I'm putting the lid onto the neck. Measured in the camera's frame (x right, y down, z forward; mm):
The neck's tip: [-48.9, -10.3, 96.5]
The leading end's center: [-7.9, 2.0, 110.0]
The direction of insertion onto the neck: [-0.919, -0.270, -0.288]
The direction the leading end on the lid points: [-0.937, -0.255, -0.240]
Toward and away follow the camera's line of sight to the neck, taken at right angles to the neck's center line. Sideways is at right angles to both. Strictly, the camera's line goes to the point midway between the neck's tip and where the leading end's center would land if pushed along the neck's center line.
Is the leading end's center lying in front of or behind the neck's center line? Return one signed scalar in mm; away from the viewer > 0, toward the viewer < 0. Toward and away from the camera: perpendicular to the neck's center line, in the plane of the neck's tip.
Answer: +1
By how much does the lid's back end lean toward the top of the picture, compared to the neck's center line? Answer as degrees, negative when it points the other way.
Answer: +1
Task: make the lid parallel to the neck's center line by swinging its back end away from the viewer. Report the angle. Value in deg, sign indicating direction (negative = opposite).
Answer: +3
